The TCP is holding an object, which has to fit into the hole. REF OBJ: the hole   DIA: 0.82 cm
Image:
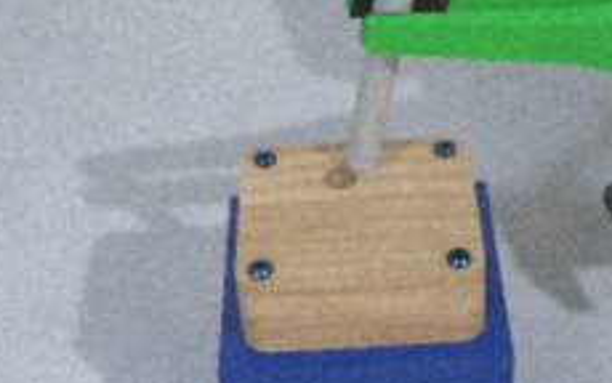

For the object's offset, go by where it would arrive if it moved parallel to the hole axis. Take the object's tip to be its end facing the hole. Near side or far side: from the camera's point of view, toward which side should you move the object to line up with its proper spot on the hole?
Near side

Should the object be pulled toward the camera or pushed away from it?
pulled

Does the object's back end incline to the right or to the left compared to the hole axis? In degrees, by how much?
11.9° right

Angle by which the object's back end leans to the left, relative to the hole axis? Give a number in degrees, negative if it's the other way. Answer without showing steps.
-11.9

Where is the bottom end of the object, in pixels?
(360, 161)

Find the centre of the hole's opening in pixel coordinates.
(340, 178)

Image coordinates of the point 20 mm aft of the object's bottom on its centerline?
(374, 91)

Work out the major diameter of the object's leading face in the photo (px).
34

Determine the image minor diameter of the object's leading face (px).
21

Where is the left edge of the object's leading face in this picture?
(343, 159)

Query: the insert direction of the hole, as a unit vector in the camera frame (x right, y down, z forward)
[0.05, 0.82, 0.58]

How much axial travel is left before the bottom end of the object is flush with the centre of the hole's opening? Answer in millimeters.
1.0 mm

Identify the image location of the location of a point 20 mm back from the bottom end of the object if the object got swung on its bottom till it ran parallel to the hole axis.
(356, 91)

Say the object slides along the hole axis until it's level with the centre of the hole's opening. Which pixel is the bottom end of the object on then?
(360, 164)
